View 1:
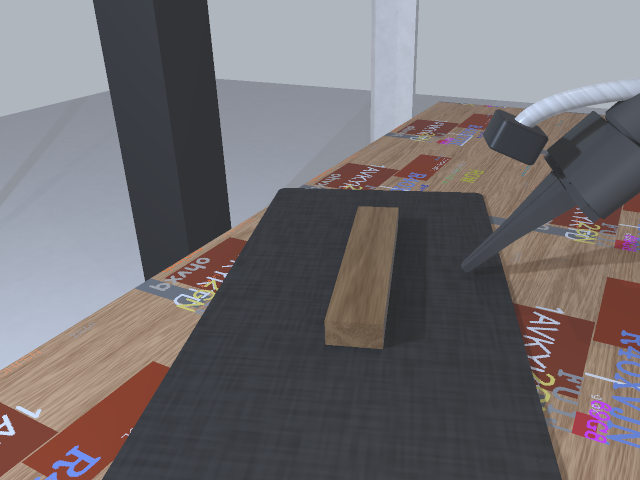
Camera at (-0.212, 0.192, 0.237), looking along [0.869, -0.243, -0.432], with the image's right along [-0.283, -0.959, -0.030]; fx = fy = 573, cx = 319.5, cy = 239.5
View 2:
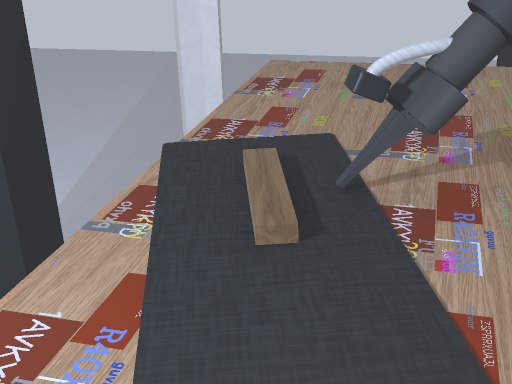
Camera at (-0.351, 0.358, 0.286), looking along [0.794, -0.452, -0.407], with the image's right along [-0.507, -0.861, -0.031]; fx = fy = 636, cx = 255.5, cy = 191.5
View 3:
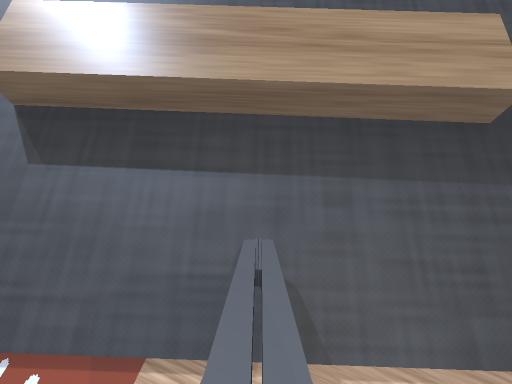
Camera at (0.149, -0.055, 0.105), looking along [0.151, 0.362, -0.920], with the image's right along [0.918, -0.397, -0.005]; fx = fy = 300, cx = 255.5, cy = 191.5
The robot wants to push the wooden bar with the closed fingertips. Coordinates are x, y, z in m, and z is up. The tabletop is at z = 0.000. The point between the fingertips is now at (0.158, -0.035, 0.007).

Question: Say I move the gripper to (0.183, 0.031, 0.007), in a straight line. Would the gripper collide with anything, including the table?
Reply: Yes.

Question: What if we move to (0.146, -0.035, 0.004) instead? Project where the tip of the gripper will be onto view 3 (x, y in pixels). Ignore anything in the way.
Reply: (225, 263)

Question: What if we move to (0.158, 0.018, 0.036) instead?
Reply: (190, 68)
